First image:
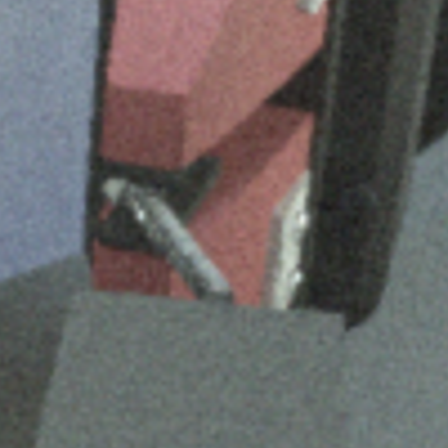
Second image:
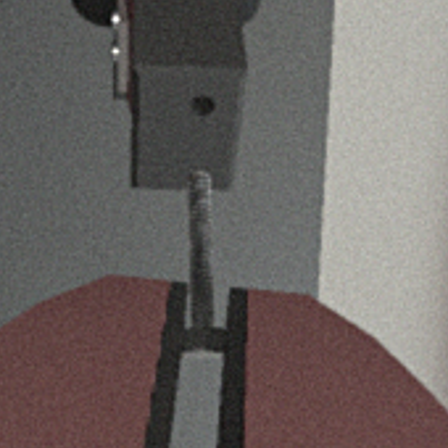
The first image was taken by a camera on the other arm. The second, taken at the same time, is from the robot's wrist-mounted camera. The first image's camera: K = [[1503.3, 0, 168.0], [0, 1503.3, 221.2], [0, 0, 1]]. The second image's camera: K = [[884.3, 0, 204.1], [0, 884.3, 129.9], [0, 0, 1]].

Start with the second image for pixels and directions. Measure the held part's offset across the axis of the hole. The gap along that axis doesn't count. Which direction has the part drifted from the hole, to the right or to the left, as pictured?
It has drifted to the left.

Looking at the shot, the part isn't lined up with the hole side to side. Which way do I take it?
Right

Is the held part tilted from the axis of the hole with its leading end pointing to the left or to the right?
Right

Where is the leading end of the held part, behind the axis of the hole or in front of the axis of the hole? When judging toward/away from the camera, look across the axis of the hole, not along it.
Behind

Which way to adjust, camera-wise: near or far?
Near.

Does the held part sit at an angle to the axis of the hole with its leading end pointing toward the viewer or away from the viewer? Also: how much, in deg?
Toward, 27°

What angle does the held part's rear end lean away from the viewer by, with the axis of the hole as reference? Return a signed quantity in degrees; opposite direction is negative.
27

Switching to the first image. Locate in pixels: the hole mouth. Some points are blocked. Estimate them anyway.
(267, 357)

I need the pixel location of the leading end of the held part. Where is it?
(220, 302)

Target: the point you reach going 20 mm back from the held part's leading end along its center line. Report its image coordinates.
(134, 190)

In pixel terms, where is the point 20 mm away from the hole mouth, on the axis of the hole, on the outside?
(271, 234)

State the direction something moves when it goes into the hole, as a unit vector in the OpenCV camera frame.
[-0.07, 0.48, -0.87]

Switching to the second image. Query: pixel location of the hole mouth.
(202, 105)

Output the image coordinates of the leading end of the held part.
(198, 176)

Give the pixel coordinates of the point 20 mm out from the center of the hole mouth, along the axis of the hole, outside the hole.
(210, 220)

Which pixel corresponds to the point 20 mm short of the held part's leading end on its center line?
(203, 342)

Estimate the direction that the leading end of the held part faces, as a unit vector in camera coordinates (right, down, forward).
[-0.03, -0.92, 0.38]

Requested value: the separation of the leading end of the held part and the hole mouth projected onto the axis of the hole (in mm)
9 mm

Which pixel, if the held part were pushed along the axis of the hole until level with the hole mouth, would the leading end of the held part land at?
(195, 130)

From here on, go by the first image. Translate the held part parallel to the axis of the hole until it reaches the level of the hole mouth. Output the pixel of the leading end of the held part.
(215, 358)

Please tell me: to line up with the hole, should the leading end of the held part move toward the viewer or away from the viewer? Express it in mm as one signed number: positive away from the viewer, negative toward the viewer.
0
